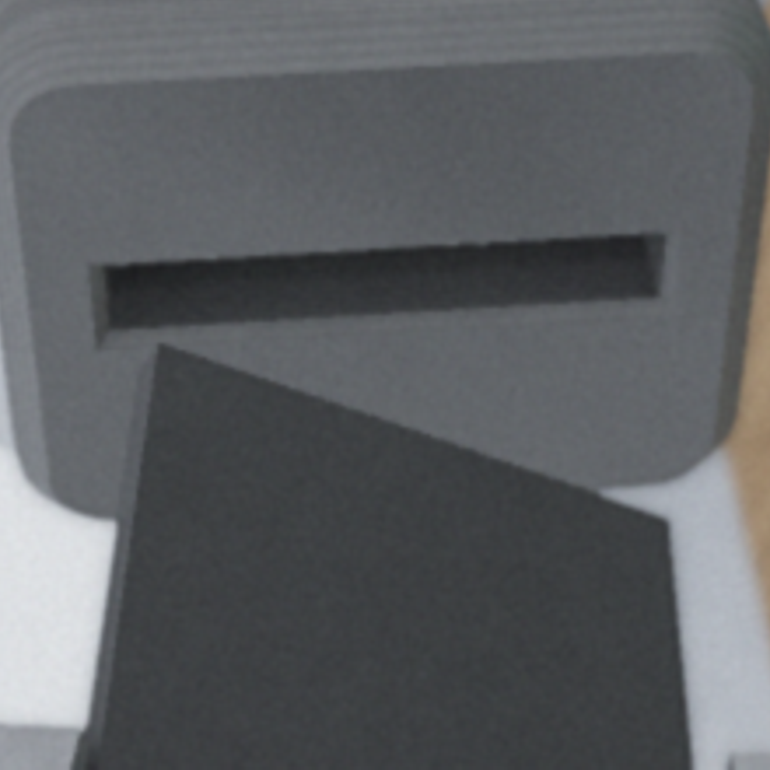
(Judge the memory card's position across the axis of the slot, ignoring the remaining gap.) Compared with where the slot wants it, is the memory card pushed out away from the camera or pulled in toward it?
Pulled in
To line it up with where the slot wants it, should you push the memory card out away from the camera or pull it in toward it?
Push out
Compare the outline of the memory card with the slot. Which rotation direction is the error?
Clockwise
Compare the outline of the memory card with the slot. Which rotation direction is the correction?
Counterclockwise
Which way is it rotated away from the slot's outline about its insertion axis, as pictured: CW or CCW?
CW
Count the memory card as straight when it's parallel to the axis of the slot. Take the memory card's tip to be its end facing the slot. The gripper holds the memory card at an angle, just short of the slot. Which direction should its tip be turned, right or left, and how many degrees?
Left, 7.3 degrees
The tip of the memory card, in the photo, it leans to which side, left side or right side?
right
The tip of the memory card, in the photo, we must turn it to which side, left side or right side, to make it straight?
left
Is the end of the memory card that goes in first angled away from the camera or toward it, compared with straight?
toward
